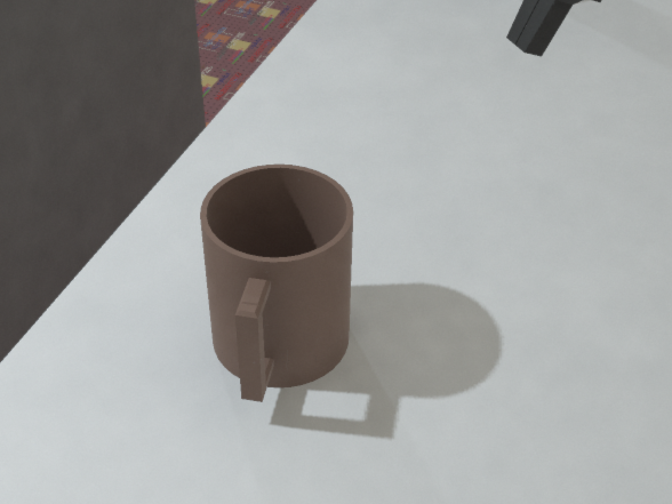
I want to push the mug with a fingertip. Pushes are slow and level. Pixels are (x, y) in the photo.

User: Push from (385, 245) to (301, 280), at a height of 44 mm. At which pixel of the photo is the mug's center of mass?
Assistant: (277, 292)

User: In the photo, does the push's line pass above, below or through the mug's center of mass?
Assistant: Through it

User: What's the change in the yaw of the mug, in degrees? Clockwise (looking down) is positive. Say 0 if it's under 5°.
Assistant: 0
